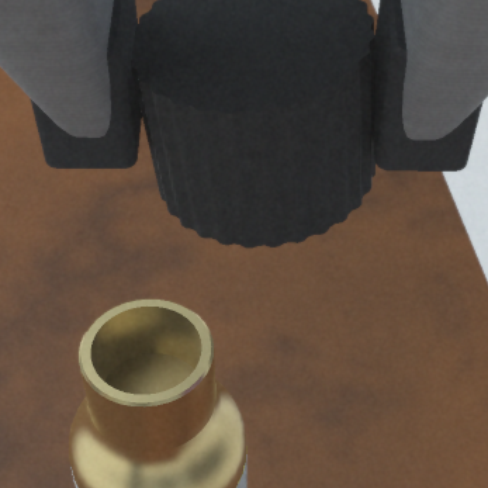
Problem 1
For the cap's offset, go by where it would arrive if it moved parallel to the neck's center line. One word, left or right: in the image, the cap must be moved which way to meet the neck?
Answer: left
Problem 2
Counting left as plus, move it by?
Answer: 15.6 mm
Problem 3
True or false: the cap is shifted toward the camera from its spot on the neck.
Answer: False
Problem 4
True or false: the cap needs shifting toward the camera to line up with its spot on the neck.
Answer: True
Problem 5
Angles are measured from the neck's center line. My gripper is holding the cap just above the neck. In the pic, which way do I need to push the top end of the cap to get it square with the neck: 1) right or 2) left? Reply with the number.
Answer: 1
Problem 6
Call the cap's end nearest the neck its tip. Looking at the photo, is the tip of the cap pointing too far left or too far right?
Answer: It's pointing too far right.
